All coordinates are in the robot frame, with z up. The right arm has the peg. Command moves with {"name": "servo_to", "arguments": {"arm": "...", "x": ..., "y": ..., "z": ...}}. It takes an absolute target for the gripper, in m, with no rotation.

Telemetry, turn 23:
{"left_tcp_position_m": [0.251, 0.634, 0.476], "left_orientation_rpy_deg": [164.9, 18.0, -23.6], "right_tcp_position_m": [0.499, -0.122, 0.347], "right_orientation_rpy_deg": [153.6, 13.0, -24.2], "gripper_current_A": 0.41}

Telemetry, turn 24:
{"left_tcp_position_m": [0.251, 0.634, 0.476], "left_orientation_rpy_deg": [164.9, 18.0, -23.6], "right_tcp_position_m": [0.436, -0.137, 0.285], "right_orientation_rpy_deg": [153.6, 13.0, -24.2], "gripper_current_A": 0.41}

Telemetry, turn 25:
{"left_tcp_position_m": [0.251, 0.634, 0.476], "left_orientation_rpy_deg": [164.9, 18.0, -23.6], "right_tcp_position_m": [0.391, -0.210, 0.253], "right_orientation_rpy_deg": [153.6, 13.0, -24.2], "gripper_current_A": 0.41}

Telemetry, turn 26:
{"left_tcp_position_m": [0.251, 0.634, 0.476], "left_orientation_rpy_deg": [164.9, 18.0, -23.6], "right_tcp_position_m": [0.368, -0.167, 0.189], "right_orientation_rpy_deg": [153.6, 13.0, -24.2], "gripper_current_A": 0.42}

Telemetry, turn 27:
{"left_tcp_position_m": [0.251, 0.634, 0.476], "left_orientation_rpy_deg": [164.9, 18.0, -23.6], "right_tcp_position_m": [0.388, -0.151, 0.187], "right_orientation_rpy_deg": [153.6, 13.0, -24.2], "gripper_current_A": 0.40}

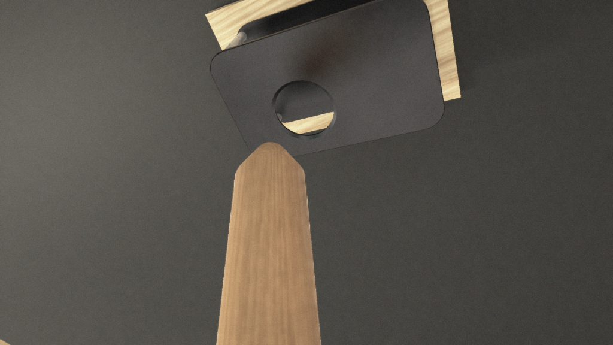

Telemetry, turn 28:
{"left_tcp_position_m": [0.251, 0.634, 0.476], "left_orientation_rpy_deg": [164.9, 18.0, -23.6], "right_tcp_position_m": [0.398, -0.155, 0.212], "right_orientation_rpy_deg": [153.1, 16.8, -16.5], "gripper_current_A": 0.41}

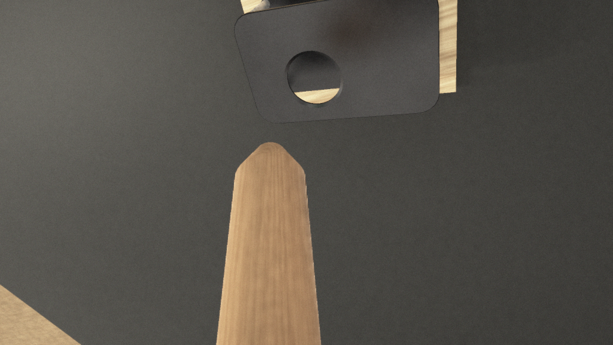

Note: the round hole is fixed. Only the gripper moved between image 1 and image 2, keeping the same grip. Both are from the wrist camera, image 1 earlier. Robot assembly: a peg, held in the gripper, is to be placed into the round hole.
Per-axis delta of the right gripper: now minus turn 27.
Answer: [0.010, -0.004, 0.025]
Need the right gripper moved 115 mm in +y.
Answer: {"name": "servo_to", "arguments": {"arm": "right", "x": 0.398, "y": -0.040, "z": 0.212}}
